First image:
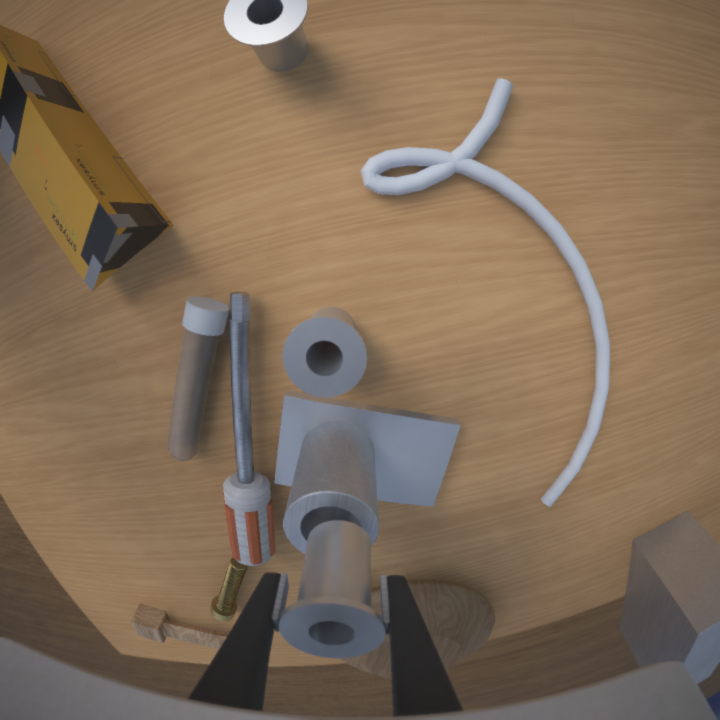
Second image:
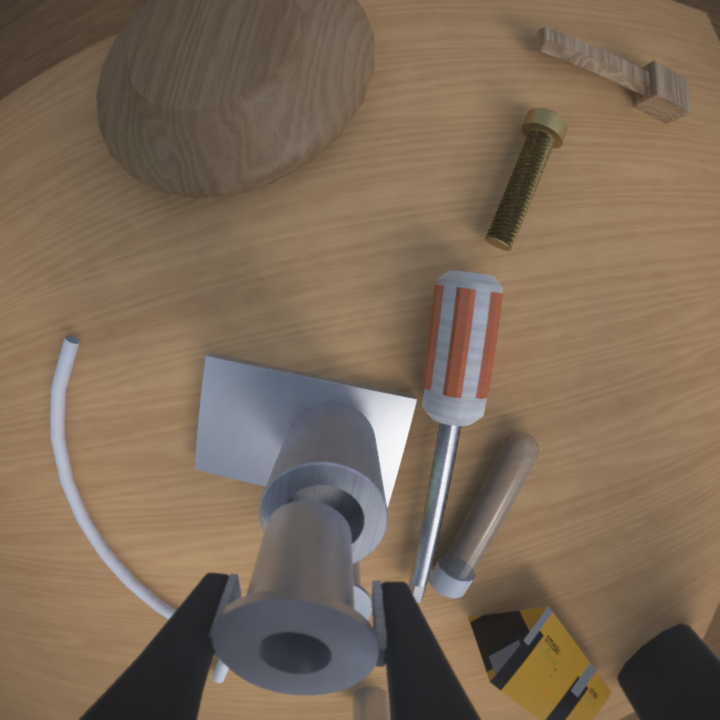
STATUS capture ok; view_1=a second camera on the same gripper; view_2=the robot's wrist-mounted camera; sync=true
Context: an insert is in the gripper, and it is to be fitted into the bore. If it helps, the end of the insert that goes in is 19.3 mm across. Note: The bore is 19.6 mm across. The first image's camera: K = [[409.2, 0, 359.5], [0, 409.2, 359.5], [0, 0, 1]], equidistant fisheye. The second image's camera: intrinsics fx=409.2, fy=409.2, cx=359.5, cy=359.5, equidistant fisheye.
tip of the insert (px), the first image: [339, 543]
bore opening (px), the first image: [330, 529]
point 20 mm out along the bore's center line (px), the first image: [326, 575]
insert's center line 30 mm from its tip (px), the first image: [332, 622]
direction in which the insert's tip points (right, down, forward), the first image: [0.02, -0.32, 0.95]
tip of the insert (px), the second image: [308, 536]
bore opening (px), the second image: [323, 520]
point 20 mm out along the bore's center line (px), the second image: [317, 575]
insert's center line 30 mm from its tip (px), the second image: [296, 638]
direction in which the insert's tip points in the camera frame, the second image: [-0.04, -0.19, 0.98]
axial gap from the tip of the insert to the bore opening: 6.6 mm
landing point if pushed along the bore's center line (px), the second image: [310, 520]
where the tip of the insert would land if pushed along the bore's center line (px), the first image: [340, 529]
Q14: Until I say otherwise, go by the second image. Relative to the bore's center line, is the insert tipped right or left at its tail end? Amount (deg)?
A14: right, 1 degree
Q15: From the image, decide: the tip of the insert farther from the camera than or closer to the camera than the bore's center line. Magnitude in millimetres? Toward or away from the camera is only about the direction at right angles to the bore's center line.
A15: farther, 0.5 mm
